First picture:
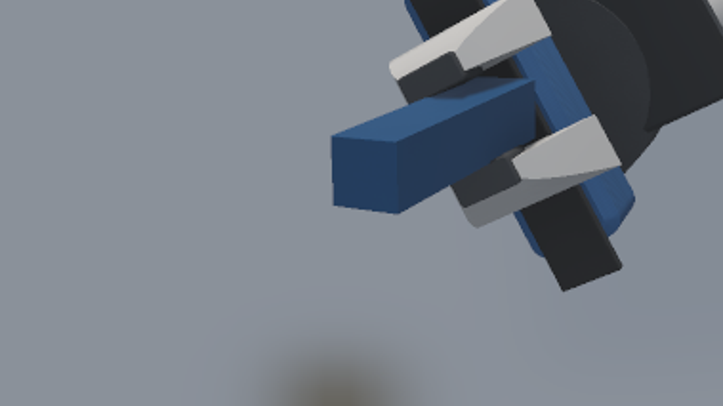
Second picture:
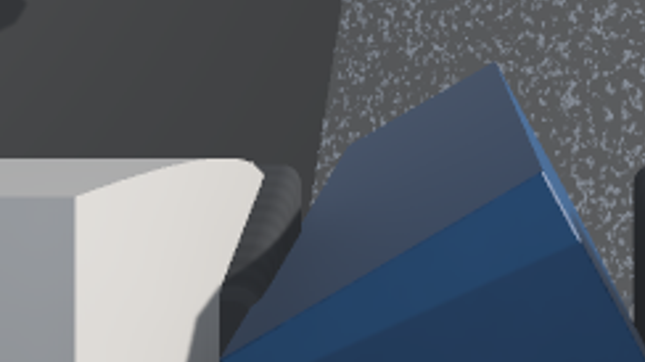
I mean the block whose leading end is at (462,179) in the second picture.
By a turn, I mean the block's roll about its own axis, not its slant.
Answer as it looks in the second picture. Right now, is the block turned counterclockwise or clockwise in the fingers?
Counterclockwise
